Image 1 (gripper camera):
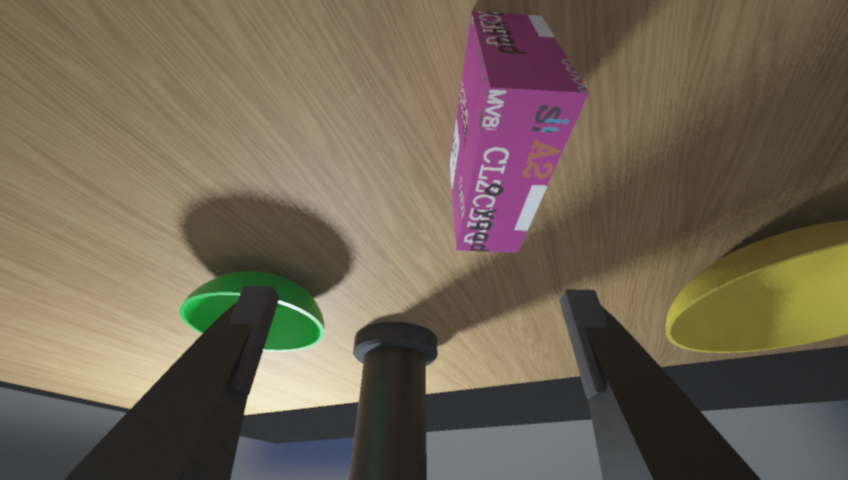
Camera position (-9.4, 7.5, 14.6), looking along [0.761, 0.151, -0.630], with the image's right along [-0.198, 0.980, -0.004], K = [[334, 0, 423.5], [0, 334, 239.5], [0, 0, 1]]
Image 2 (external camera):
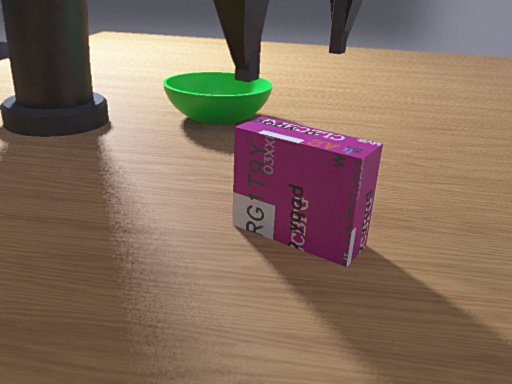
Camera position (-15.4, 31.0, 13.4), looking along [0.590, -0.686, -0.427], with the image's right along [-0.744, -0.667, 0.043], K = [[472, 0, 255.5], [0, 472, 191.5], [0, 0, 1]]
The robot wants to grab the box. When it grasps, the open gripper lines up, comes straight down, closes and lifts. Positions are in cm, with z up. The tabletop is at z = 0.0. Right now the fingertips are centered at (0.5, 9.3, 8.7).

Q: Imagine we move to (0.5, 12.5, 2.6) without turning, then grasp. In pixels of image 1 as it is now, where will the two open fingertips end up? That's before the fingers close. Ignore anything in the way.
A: (382, 185) and (589, 188)

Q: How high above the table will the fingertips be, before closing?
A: 2.6 cm

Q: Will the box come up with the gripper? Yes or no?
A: Yes

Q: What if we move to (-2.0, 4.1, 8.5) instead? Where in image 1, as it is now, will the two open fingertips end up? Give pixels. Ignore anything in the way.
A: (62, 214) and (428, 219)

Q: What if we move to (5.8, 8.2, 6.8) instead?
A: (278, 307) and (475, 309)
